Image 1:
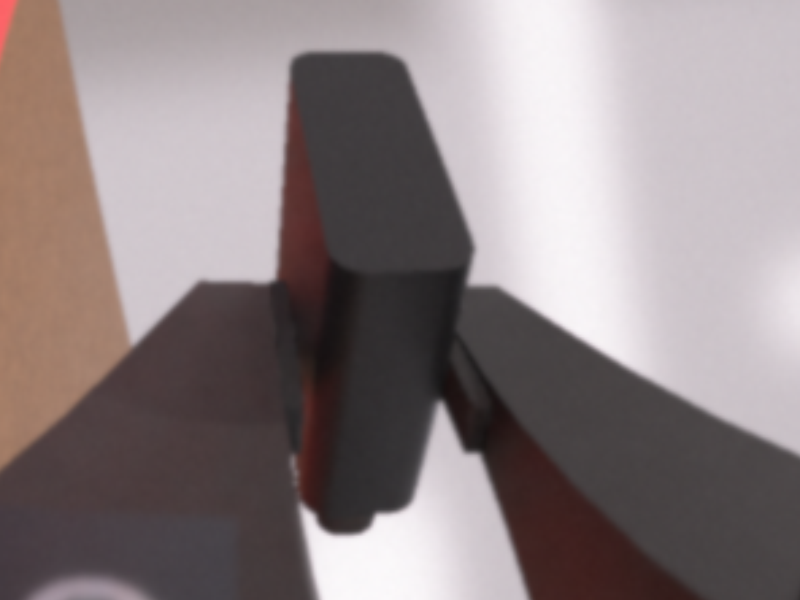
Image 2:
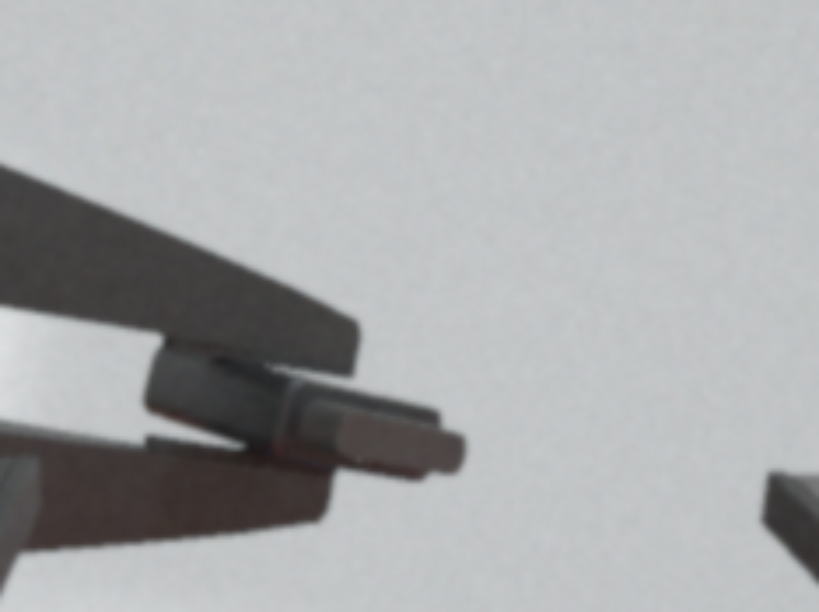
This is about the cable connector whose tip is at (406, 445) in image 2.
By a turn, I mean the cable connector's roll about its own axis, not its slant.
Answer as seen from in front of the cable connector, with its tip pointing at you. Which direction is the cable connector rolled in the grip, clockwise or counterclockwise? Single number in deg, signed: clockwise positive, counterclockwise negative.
4
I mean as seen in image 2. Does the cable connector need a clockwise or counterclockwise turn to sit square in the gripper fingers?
Counterclockwise
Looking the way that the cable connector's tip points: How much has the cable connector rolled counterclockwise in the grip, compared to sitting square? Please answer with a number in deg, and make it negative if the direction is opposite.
4
